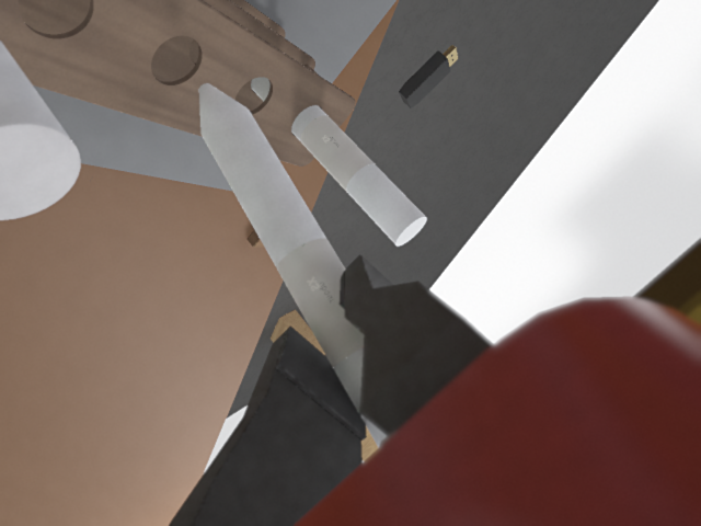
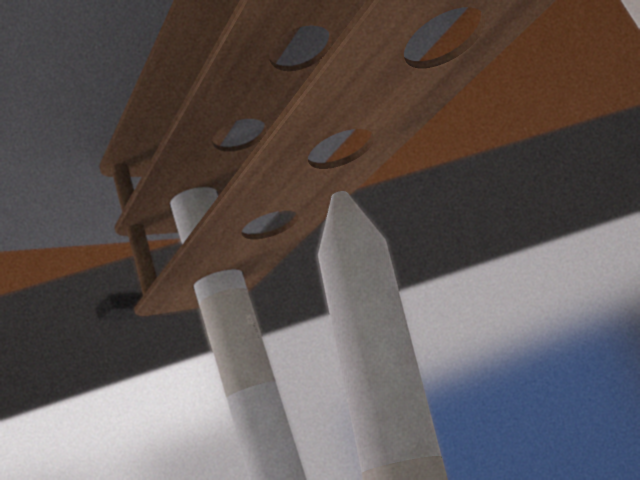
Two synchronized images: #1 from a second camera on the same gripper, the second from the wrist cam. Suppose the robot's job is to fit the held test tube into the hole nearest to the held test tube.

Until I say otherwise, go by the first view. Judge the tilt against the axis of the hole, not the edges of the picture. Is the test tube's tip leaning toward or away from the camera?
It's leaning toward the camera.
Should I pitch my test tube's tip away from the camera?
Yes.
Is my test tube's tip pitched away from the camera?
No.
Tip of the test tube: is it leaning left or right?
Right.
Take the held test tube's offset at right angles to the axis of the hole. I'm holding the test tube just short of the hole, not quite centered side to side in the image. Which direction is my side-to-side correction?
Leftward.
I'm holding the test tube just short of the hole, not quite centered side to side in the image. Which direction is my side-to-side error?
Rightward.
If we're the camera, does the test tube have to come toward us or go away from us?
toward us
